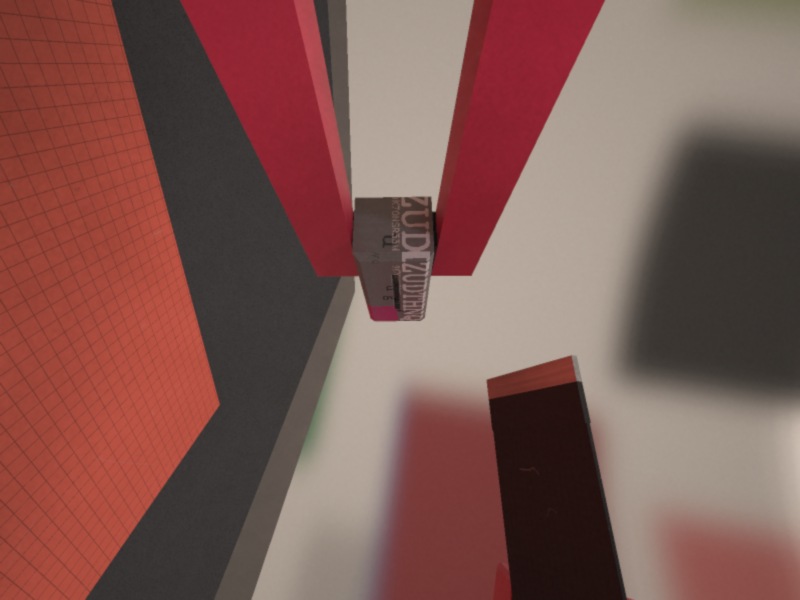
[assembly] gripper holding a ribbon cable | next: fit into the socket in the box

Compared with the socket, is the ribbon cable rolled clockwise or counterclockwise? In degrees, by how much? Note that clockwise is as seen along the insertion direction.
Clockwise, 24°
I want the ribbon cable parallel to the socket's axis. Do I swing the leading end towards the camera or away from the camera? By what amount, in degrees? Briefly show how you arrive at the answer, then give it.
Leading end at (525, 369)
30 mm back along its center line: (555, 566)
If it were straight, that would be at (552, 567)
The difference has a component of 0.6 px away from the camera
At about 2.56 px/mm, that's 0.6 / 2.56 = 0.2 mm
Its rear end leans asin(0.2 / 30) = 0° that way
Answer: 0°
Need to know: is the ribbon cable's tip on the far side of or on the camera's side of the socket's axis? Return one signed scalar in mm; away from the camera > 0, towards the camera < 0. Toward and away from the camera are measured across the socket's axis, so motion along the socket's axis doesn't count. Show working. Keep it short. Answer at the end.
Leading end at (525, 369), socket at (396, 294)
Gap along the axis ≈ 24.5 mm
Pushed straight in, it lands at (508, 252)
Its miss has a component of 34.5 px towards the camera
Scale that way ≈ 1.85 px/mm
Offset = 34.5 / 1.85 = 18.6 mm
Answer: -18.6
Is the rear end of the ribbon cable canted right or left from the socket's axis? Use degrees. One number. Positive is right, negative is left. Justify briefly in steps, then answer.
Leading end at (525, 369)
30 mm back along its center line: (555, 566)
If it were straight, that would be at (552, 567)
The difference has a component of 3.6 px right
At about 6.91 px/mm, that's 3.6 / 6.91 = 0.5 mm
Its rear end leans asin(0.5 / 30) = 1° that way, so its leading end points left
Answer: +1
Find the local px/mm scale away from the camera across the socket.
1.6
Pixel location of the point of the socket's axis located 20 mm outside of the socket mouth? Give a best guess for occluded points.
(396, 370)
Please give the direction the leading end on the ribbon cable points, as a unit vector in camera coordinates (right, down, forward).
[-0.03, -0.93, 0.37]
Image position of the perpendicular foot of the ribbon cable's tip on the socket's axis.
(396, 389)
